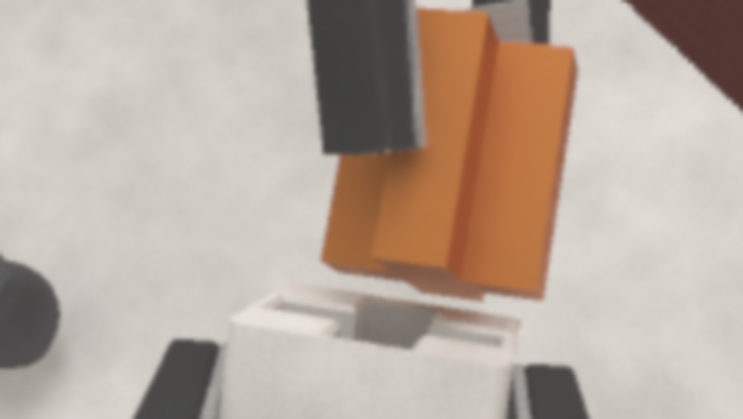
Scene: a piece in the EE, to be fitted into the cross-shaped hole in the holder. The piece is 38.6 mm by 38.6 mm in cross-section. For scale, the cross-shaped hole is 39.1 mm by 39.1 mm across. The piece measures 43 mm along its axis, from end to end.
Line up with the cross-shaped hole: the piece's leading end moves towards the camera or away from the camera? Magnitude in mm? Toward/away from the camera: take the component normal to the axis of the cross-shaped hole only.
Hard to tell from this view: somewhere between 20 mm towards and 9 mm towards. A closer look or another angle would help.

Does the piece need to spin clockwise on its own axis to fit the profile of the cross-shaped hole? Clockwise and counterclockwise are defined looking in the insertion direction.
No

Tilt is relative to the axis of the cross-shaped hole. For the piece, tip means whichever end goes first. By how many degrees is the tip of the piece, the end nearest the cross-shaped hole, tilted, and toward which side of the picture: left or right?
1.8° to the left

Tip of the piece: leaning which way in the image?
Left

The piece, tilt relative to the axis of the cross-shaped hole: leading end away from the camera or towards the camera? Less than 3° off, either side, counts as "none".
Towards

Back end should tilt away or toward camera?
toward

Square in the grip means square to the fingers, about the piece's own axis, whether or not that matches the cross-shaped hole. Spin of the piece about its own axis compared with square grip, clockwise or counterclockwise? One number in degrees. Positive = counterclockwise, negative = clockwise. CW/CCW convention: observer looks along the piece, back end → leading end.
+17.1

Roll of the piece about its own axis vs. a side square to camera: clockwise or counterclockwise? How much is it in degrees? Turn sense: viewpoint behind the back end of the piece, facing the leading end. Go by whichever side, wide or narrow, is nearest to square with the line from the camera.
12.9° clockwise
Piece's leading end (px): [432, 281]
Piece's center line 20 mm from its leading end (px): [450, 173]
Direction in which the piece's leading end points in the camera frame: [-0.17, 0.97, -0.15]
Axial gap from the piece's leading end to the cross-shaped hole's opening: 6 mm
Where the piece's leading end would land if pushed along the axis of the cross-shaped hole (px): [427, 313]
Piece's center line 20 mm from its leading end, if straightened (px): [447, 169]
